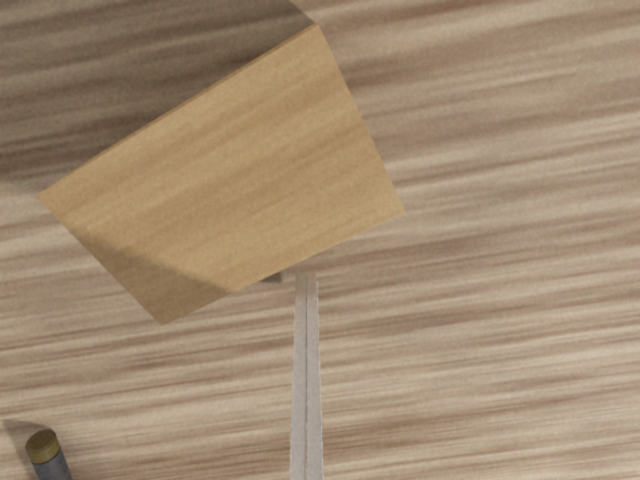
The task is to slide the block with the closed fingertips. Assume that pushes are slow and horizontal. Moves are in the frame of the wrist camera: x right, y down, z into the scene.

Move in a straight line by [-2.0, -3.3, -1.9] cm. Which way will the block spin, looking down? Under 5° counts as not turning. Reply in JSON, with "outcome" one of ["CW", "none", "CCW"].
{"outcome": "CW"}
